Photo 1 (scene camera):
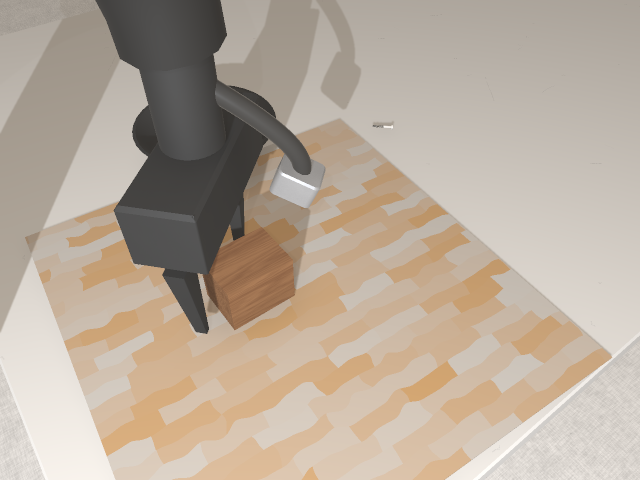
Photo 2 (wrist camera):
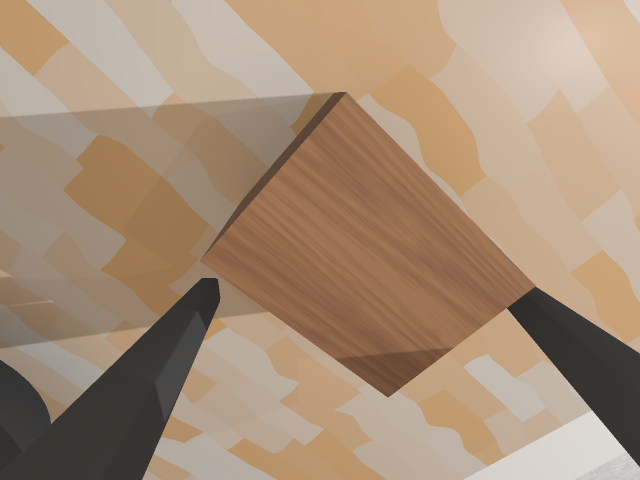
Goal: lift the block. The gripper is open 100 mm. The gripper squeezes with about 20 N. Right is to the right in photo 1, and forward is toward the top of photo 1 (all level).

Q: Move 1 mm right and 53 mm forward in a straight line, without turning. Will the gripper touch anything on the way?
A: Yes
